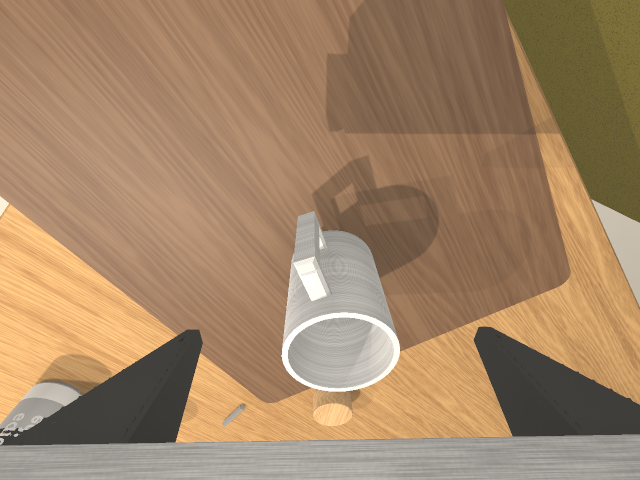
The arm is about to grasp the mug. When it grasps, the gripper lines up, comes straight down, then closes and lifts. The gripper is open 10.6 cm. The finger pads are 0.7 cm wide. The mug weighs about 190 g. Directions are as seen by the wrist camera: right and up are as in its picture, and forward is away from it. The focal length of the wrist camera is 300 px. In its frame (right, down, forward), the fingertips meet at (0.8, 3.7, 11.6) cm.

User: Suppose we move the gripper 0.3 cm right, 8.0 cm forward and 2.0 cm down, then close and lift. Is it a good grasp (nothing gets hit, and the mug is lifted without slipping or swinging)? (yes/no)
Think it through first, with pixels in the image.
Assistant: Open fingertips: (254, 328) and (416, 326)
Their height above the table: 6.6 cm
Way in: clear.
The fingers overlap it by 2.3 cm from their tips.
Width at the pads: 6.7 cm
Once gripped, the pads press on it head-on.
Weight: about 190 g
Center of mass: (332, 291), 0.9 cm horizontally from the middle of where it's gripped
The pads can hold that.
Answer: yes
